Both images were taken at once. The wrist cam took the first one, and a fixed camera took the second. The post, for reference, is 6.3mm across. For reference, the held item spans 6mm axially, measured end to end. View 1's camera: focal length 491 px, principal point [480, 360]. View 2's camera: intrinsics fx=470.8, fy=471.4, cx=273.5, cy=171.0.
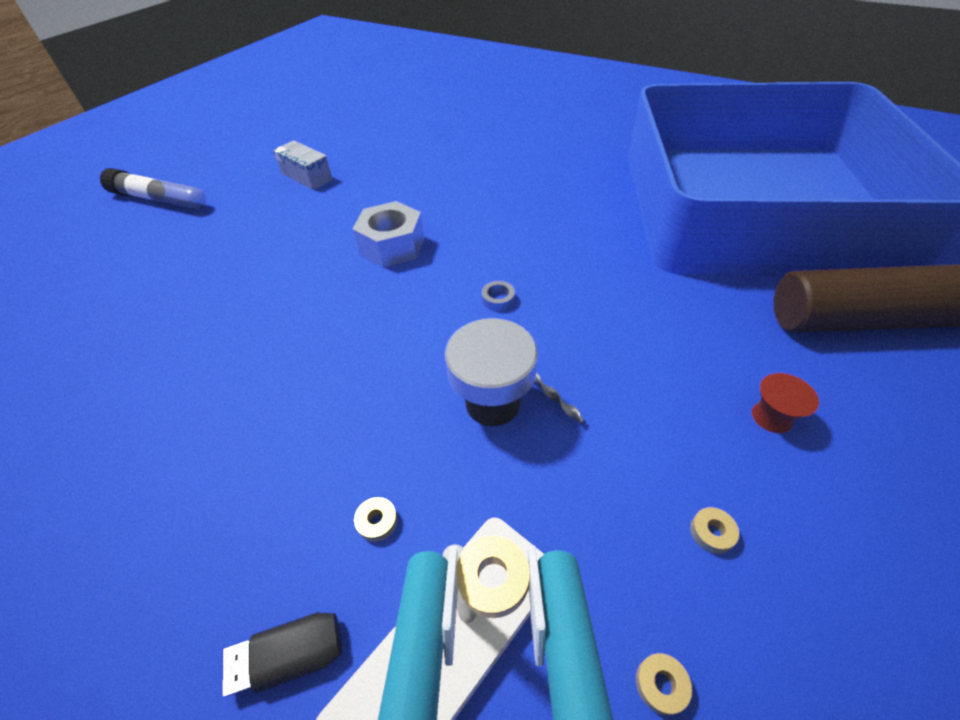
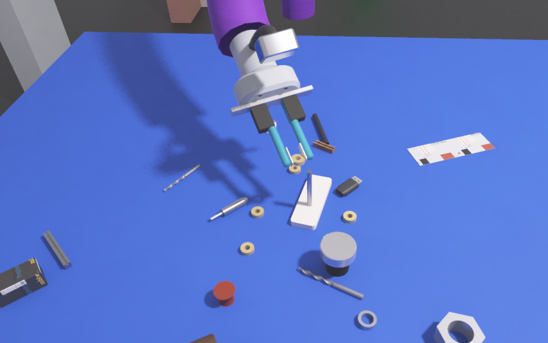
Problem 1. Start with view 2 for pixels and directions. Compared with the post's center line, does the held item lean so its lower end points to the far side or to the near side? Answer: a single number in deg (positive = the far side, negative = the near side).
-1

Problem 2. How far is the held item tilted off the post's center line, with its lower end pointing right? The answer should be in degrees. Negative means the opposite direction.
-2

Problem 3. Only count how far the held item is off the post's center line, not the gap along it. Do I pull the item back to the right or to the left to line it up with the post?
right

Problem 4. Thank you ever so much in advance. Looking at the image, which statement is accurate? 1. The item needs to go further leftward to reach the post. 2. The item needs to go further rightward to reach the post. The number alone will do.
2

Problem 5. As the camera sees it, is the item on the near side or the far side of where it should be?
the far side

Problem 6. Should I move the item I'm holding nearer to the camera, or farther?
I should move it nearer.

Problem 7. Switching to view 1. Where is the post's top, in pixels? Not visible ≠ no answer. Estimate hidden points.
[454, 556]

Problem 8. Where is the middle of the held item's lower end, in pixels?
[493, 579]

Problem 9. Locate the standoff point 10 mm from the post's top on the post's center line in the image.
[451, 542]

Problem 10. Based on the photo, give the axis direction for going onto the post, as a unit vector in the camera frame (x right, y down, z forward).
[0.04, 0.65, 0.76]

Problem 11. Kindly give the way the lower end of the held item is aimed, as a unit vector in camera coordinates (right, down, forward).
[0.08, 0.65, 0.76]

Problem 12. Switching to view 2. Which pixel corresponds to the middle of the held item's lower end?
[297, 161]

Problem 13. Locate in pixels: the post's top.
[309, 171]

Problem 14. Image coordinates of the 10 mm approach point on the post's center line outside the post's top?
[309, 165]

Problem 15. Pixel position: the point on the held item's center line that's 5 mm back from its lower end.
[298, 158]

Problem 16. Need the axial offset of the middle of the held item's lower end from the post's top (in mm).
12.0

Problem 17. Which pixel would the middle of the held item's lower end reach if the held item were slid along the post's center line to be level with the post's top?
[298, 169]

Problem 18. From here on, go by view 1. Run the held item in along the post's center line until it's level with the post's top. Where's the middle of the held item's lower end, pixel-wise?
[494, 594]
